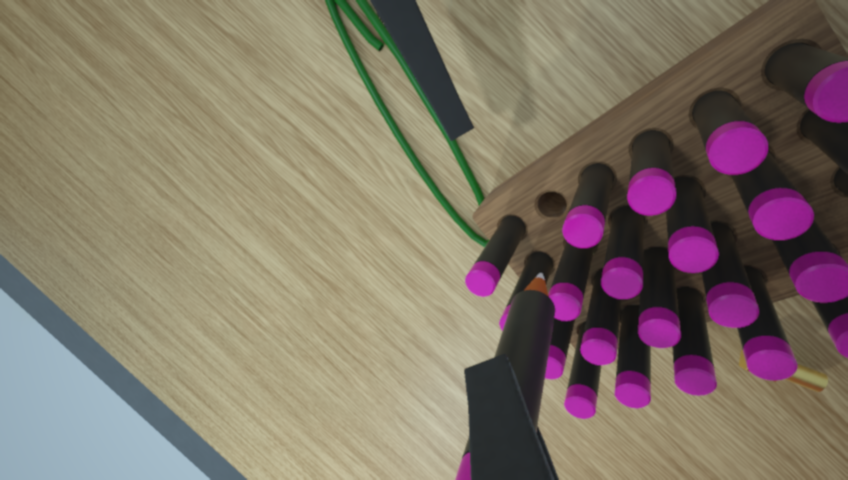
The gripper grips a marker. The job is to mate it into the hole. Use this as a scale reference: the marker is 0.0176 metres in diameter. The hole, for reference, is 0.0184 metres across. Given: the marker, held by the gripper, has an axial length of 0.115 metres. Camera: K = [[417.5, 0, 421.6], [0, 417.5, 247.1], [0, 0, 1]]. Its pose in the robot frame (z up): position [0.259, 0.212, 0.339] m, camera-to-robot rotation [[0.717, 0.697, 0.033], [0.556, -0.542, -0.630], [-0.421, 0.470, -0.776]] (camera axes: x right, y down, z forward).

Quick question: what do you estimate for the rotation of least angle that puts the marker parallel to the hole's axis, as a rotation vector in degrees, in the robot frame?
[5, -2, 0]
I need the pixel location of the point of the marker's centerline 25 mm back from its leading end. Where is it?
(533, 304)
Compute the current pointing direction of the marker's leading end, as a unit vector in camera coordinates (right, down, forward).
[0.35, -0.44, 0.83]
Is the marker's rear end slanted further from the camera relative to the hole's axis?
No
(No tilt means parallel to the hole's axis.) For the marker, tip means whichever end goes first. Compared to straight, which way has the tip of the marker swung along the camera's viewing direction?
Away from the camera
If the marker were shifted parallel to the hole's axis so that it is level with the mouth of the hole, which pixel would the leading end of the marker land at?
(568, 202)
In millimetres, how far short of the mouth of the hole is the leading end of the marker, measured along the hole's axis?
87.4 mm
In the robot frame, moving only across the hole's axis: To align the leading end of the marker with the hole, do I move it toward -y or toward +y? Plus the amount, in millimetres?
9.7 mm -y
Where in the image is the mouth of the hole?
(551, 205)
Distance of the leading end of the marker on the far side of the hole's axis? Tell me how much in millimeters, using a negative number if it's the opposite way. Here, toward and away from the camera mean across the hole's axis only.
-6.3
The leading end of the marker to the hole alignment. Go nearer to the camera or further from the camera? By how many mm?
6.3 mm further
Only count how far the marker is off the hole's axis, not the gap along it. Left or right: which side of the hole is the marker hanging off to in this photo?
right
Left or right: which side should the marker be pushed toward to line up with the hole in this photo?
left
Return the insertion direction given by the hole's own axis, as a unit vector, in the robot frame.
[0.00, 0.00, -1.00]
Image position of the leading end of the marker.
(540, 274)
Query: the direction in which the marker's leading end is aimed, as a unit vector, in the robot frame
[-0.03, -0.09, -1.00]
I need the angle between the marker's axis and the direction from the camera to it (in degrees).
30
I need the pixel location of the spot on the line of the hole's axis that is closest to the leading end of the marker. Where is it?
(518, 277)
